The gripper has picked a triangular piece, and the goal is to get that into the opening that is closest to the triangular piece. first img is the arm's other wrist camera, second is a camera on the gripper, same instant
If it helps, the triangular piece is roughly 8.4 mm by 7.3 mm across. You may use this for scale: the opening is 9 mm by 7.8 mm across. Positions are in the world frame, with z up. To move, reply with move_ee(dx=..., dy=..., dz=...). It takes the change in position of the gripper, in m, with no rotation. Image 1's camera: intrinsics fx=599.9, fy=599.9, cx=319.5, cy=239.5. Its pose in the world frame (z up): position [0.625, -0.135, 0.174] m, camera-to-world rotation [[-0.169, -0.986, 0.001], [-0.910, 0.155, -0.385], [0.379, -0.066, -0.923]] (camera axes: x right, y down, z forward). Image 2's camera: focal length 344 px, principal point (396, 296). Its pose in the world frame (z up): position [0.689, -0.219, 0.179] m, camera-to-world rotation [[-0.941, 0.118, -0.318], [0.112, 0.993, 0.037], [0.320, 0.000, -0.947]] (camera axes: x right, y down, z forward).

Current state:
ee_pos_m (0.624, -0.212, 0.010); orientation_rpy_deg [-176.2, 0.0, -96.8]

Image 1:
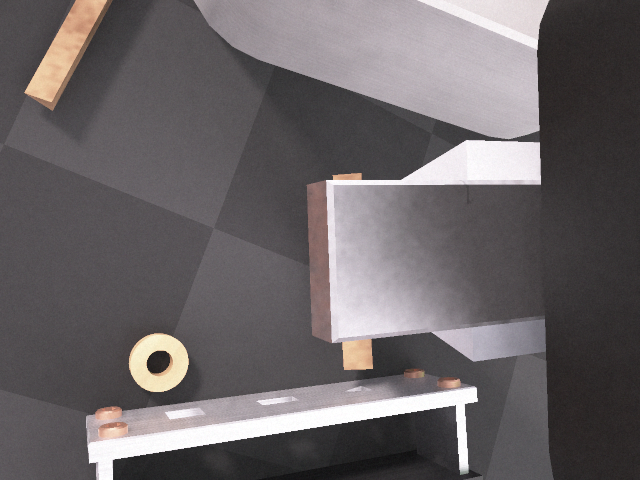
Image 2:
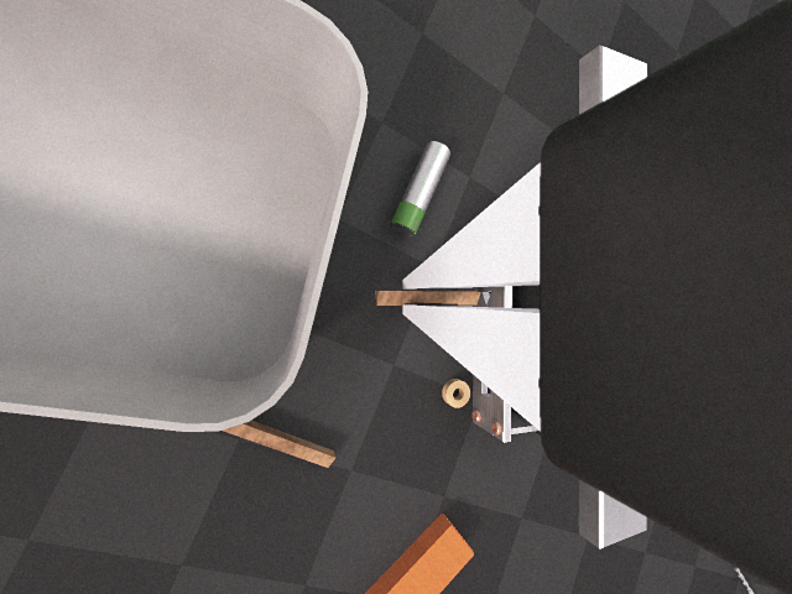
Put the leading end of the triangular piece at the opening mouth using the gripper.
move_ee(dx=-0.006, dy=0.001, dz=0.000)
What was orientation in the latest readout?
[-176.2, 0.0, -96.8]
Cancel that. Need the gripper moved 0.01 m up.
move_ee(dx=0.000, dy=0.000, dz=0.010)
